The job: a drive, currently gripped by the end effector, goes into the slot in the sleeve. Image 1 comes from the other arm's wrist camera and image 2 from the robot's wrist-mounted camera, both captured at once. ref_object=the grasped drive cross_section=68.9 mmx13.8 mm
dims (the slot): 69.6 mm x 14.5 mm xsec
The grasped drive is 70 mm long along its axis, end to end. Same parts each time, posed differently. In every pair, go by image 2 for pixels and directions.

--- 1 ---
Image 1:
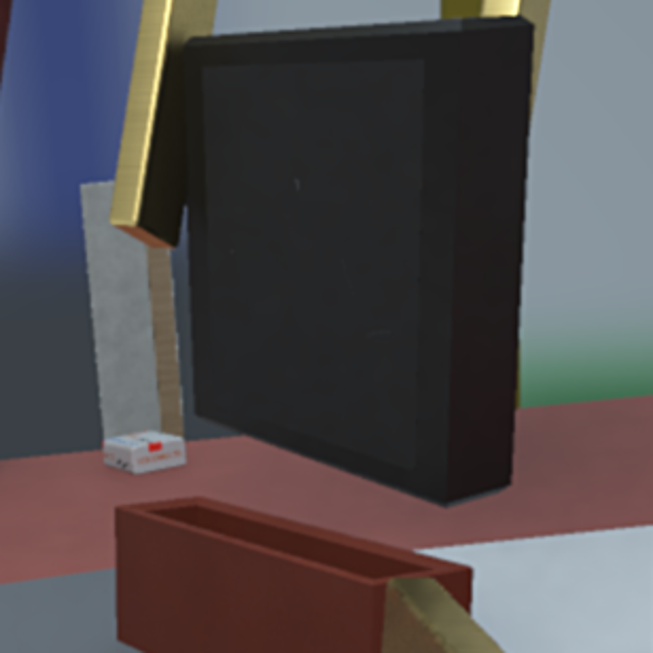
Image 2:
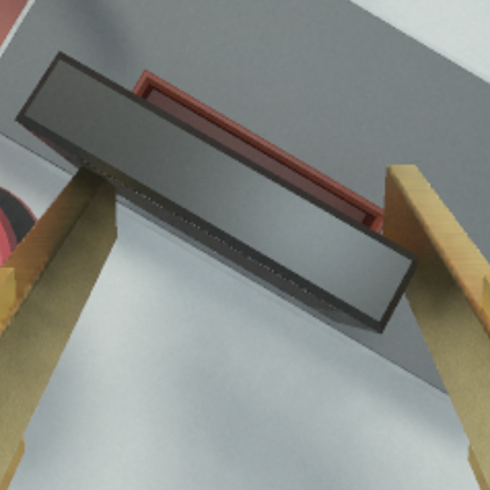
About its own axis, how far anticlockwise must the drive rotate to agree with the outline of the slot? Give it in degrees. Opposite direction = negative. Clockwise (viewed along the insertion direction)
0
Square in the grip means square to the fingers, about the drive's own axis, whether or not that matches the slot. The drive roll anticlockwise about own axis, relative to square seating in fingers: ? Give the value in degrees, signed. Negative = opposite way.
-29
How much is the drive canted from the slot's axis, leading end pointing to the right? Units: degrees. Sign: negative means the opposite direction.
2
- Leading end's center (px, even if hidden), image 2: (224, 224)
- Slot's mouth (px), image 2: (249, 174)
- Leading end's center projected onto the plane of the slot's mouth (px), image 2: (224, 221)

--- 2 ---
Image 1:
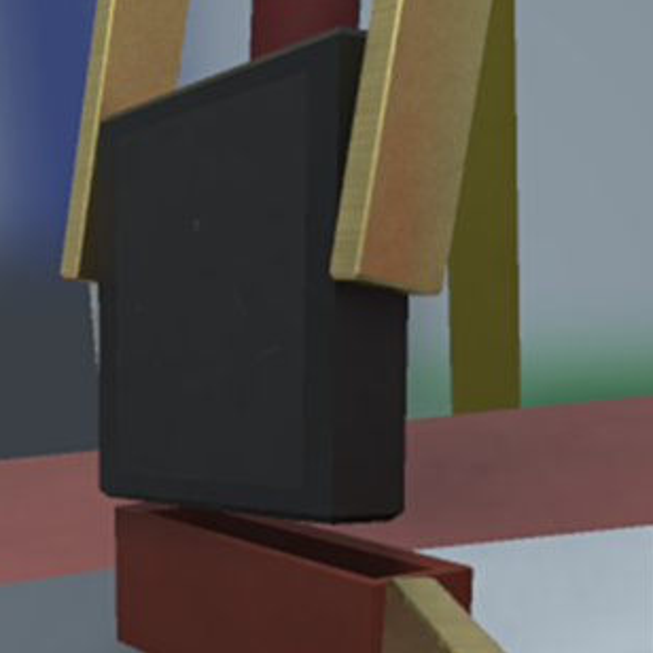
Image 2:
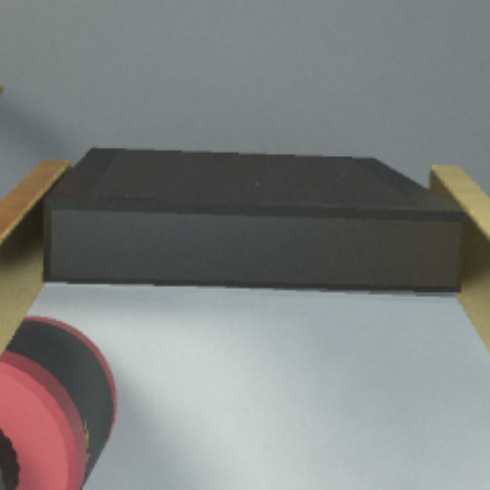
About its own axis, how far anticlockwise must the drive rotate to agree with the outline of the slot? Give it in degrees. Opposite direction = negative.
0
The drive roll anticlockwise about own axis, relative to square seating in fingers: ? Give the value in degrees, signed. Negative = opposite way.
-2
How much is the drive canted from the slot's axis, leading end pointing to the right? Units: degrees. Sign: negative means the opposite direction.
-5
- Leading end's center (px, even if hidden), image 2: (233, 179)
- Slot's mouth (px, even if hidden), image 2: (232, 210)
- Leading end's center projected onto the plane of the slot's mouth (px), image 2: (233, 177)
